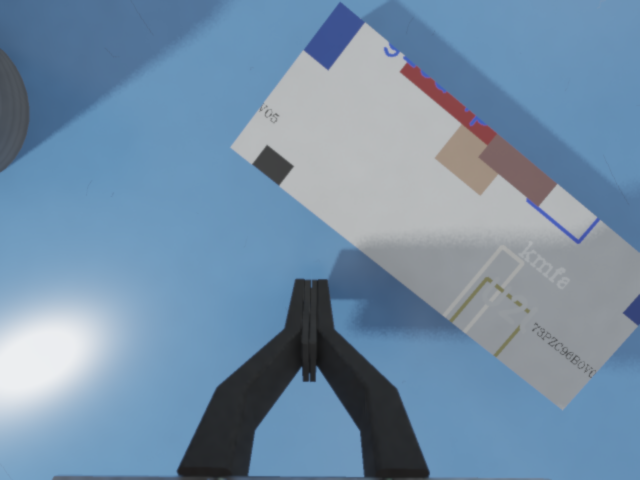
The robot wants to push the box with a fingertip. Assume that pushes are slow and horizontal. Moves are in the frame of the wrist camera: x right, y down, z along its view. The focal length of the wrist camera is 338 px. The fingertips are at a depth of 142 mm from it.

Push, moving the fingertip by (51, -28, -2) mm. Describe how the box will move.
It slides along with almost no turn.

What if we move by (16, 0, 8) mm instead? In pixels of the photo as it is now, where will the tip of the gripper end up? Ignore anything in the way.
(347, 294)

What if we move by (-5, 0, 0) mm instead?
(298, 297)

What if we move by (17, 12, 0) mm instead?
(351, 325)

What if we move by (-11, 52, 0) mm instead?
(284, 421)

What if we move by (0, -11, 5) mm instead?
(311, 270)

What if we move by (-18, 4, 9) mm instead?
(272, 303)
